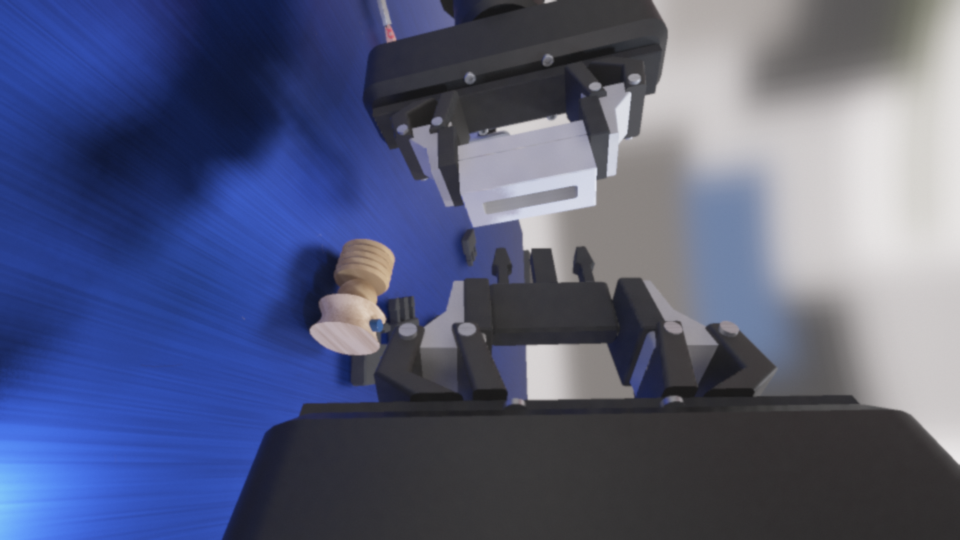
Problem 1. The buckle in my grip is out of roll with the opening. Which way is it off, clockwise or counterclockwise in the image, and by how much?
Clockwise, by 12°.
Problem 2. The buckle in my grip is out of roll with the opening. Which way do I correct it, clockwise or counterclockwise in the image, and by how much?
Counterclockwise, by 12°.
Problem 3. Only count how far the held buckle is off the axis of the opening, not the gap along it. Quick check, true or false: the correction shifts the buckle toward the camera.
True
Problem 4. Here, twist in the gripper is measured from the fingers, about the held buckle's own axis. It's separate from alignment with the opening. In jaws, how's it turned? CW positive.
-2°
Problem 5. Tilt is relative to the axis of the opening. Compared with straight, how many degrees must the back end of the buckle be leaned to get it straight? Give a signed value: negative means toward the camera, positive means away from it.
+9°
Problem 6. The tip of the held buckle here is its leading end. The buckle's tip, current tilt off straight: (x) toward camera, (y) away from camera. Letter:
y
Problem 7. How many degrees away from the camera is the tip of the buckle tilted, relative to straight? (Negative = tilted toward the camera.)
9°
